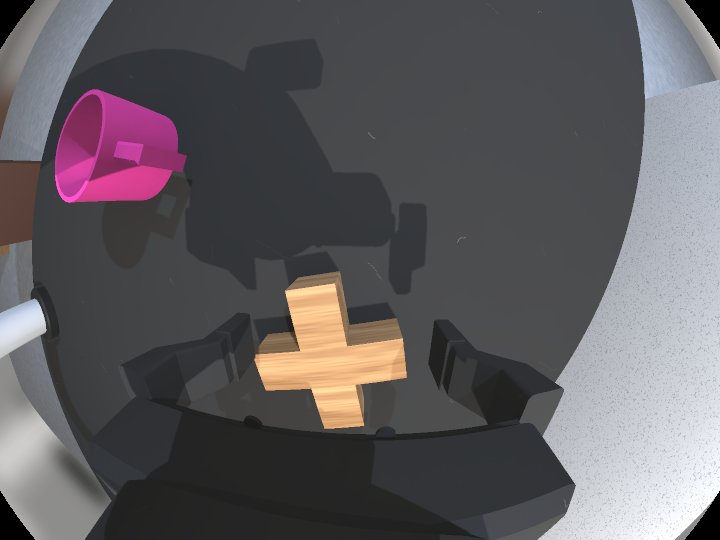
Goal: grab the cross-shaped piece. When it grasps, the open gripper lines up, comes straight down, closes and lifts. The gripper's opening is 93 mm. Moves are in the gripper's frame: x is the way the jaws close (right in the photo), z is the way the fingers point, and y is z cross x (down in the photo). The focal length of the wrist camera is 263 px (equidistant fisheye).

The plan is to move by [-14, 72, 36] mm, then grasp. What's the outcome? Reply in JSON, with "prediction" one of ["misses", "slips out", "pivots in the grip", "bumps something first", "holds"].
{"prediction": "holds"}

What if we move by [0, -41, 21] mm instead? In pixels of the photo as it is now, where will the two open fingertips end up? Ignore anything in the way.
[261, 253] and [428, 257]

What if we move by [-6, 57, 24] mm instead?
[269, 392] and [402, 399]

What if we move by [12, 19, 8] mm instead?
[282, 361] and [443, 364]

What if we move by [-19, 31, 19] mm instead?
[243, 363] and [387, 372]

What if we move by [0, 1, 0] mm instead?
[253, 337] and [430, 344]

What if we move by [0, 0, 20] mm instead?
[265, 321] and [422, 327]
